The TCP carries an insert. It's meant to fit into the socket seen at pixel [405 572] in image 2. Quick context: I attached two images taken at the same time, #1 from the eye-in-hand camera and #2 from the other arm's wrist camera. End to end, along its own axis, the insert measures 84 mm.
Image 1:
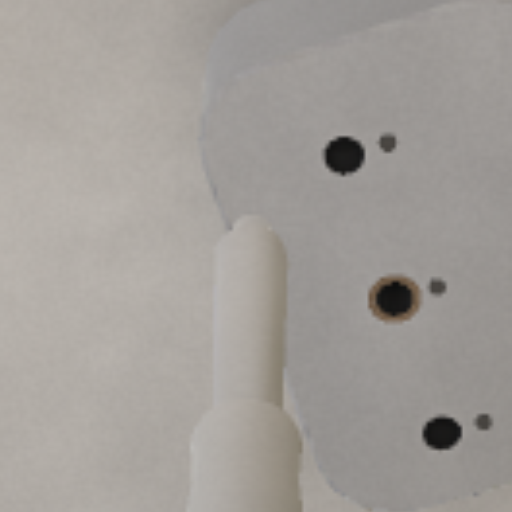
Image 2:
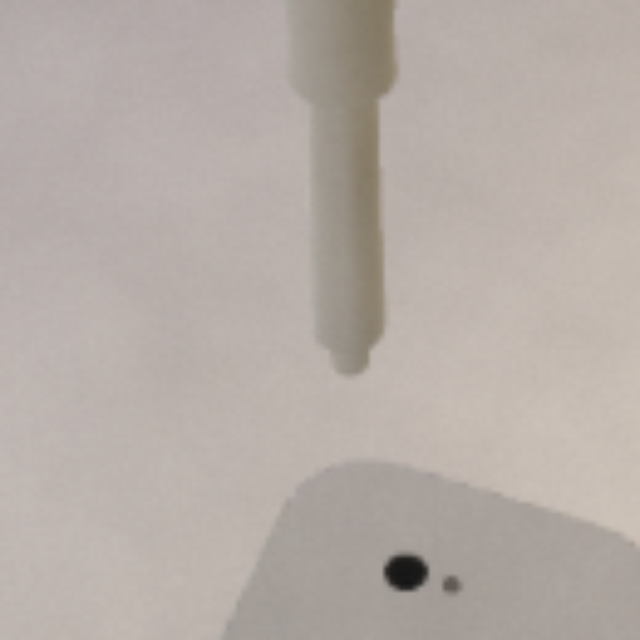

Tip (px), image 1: [252, 231]
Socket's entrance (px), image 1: [344, 155]
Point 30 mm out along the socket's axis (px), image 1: [354, 282]
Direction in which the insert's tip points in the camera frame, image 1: [-0.03, -0.36, 0.93]
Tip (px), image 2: [349, 361]
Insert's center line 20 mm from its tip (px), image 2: [345, 226]
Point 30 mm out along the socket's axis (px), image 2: [408, 411]
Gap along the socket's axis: 25.7 mm
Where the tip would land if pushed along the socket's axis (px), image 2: [353, 501]
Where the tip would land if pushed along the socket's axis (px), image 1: [255, 127]

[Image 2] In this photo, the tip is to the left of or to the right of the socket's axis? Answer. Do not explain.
Left

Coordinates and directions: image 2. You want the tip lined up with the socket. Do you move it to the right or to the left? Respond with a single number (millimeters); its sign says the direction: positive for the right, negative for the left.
5.7

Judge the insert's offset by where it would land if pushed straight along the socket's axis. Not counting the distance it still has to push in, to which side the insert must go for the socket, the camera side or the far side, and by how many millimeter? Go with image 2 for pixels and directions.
To the camera side, 9.1 mm.

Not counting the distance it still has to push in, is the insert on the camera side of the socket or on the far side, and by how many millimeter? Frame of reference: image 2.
On the far side, 9.1 mm.

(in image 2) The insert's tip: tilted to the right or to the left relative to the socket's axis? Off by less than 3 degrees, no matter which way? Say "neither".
neither

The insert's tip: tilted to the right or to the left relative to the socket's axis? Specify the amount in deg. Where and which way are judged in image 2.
0 degrees
